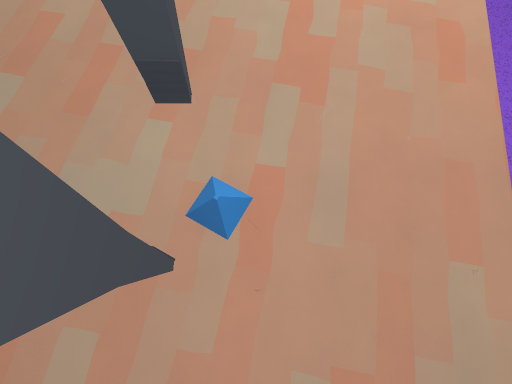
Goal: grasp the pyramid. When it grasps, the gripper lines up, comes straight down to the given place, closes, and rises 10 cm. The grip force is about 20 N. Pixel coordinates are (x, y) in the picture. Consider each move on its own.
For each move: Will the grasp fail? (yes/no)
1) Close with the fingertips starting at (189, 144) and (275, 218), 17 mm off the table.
yes
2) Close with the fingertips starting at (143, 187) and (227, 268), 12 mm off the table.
yes
